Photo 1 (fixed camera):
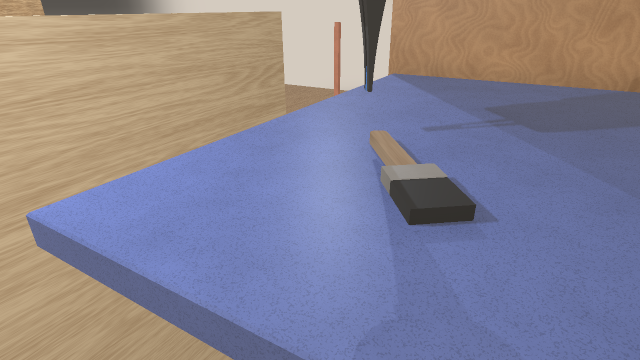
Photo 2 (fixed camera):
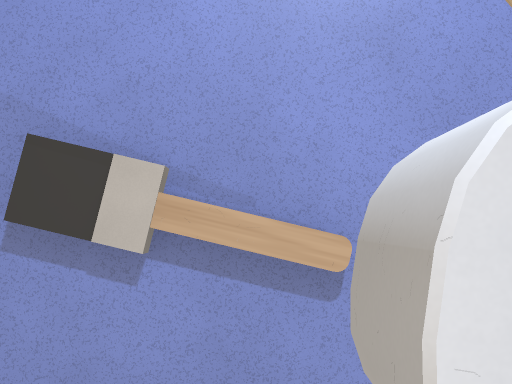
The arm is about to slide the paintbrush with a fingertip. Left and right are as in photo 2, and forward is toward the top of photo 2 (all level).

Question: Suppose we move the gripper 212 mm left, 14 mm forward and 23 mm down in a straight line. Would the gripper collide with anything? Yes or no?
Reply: No
